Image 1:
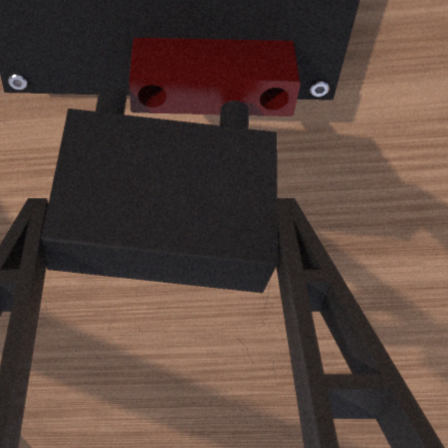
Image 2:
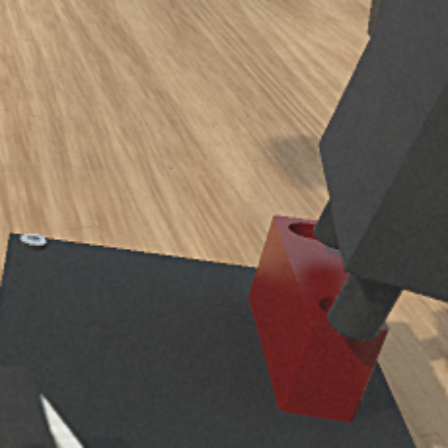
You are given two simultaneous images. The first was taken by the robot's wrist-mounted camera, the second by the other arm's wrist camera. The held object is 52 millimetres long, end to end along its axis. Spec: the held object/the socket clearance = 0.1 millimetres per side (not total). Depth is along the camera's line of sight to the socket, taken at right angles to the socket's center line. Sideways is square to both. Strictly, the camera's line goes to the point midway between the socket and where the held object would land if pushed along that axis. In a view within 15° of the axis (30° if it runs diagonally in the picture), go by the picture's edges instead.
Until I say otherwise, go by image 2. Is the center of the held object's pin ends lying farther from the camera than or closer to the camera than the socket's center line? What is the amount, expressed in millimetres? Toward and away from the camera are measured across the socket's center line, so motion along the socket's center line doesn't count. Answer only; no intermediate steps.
10.5 mm closer
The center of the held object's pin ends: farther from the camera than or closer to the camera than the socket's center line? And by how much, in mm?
10.5 mm closer
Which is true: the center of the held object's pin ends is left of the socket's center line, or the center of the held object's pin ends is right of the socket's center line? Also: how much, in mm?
3.2 mm right
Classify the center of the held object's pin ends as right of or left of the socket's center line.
Right
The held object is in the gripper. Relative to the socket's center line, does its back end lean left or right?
Right
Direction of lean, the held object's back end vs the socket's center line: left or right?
Right
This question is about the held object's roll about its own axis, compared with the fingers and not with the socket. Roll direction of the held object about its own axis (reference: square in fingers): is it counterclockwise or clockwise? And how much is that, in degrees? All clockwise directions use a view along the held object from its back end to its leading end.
4° clockwise
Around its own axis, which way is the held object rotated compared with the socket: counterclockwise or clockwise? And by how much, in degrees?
5° clockwise
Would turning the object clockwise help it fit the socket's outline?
No.
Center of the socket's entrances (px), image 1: (213, 97)
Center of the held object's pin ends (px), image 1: (173, 101)
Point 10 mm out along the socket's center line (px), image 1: (213, 122)
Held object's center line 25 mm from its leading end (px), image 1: (166, 175)
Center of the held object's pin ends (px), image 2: (340, 281)
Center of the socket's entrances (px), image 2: (325, 266)
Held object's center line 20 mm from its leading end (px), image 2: (397, 177)
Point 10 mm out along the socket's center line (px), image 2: (343, 216)
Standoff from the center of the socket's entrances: 2.2 mm
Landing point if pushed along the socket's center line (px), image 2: (336, 292)
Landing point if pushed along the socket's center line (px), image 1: (174, 96)
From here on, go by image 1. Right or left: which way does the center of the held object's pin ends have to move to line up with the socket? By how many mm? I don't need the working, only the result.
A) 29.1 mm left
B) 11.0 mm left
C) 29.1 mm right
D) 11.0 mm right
D
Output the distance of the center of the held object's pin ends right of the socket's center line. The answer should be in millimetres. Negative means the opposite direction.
-11.0
